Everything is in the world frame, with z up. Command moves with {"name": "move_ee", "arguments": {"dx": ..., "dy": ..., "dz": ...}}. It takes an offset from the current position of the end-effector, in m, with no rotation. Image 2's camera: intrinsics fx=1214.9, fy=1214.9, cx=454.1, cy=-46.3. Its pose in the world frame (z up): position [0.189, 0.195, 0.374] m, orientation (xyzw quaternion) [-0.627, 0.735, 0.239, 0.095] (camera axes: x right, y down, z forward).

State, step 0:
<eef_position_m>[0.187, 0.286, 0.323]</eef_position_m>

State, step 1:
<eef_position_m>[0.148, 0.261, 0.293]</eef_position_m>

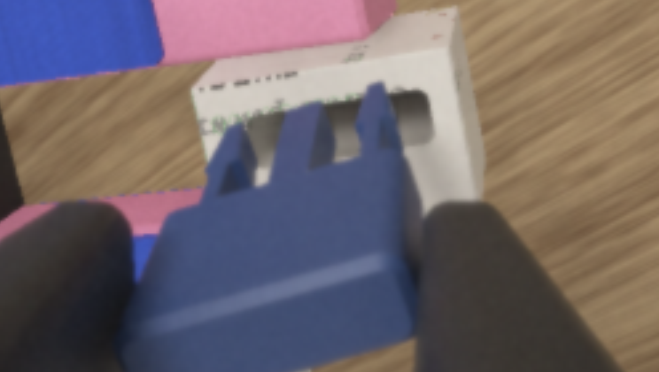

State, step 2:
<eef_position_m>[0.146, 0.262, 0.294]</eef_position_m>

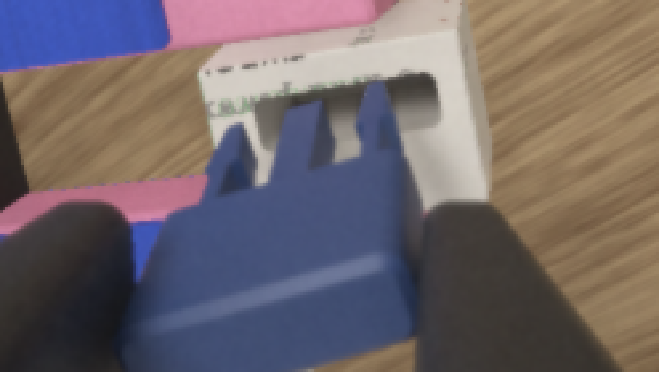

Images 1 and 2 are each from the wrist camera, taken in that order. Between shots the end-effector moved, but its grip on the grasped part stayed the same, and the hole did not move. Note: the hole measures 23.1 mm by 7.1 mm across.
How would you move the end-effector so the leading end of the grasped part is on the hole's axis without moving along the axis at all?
{"name": "move_ee", "arguments": {"dx": -0.001, "dy": -0.003, "dz": -0.001}}
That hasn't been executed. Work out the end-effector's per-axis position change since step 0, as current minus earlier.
[-0.041, -0.024, -0.029]
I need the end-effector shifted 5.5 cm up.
{"name": "move_ee", "arguments": {"dx": 0.000, "dy": 0.000, "dz": 0.055}}
